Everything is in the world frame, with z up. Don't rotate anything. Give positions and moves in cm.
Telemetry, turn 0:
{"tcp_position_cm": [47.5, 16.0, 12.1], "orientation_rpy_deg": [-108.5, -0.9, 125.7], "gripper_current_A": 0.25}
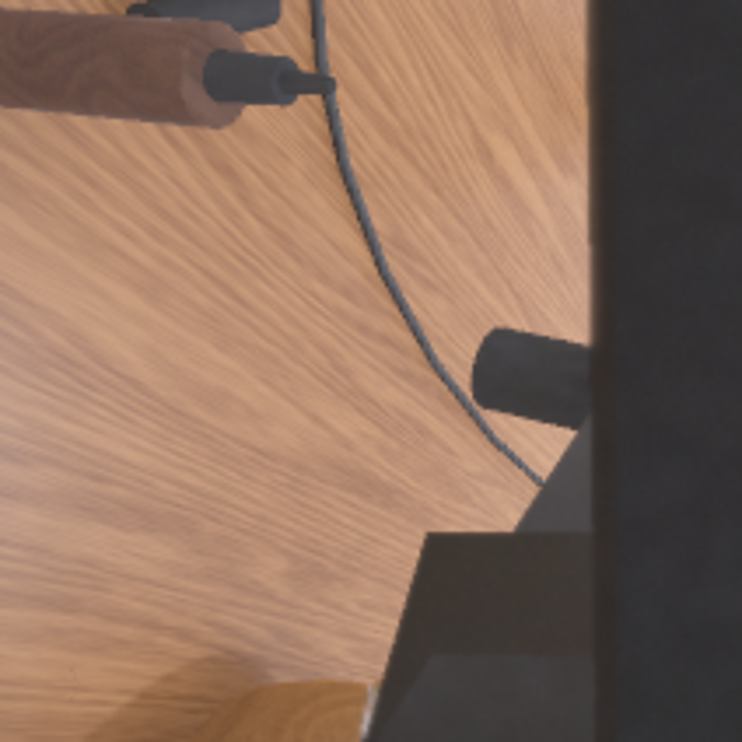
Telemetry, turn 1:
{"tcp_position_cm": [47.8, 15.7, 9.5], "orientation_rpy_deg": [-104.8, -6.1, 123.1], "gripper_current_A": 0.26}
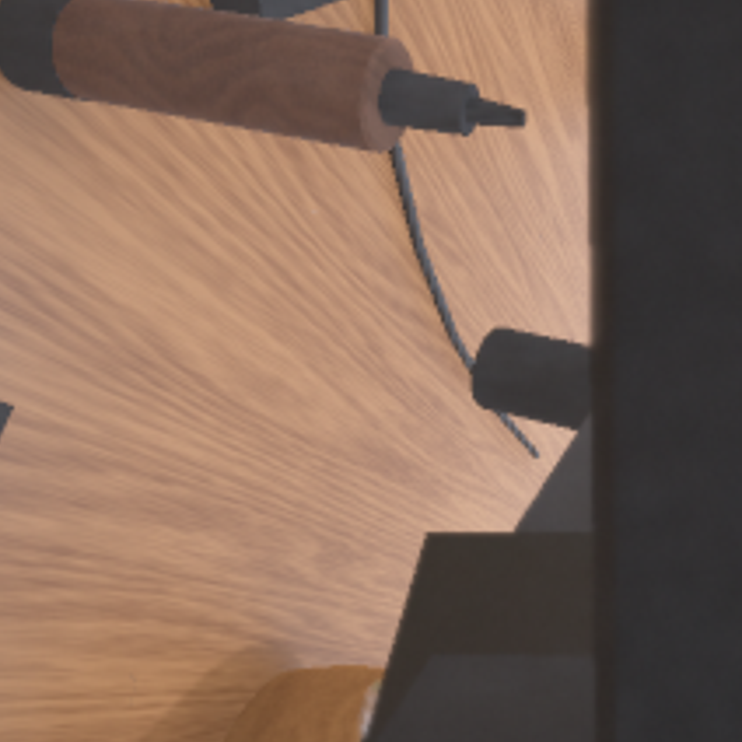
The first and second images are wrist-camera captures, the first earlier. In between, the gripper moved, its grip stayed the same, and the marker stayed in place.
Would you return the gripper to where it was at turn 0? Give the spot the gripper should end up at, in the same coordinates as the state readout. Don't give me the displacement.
[47.5, 16.0, 12.1]
